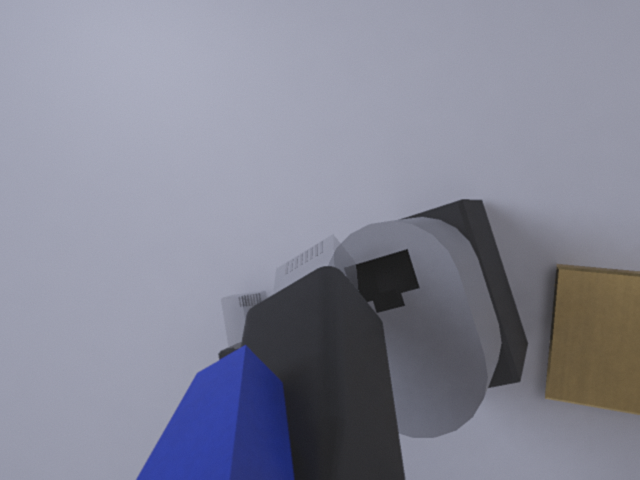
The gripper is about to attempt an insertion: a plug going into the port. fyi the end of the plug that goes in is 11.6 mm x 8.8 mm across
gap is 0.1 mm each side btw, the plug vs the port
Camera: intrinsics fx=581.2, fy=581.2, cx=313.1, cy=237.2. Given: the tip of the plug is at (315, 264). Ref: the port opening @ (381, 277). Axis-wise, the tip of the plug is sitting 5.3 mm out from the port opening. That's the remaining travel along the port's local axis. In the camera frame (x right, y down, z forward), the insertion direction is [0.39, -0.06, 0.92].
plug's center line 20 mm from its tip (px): (314, 342)
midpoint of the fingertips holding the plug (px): (297, 428)
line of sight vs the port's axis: 18°
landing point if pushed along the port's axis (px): (327, 261)
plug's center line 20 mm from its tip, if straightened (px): (259, 279)

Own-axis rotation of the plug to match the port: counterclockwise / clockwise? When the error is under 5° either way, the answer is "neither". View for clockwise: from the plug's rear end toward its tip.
clockwise

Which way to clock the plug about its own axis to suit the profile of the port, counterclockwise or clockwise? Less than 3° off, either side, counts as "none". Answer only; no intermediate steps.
clockwise

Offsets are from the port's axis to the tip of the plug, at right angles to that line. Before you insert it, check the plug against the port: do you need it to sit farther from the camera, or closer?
Closer

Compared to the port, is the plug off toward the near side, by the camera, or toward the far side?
Toward the far side, 8.4 mm.

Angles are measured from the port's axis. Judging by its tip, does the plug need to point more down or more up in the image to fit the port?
down

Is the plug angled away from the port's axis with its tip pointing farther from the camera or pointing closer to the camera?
farther

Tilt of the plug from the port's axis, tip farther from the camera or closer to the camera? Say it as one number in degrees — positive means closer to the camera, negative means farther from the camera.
-11
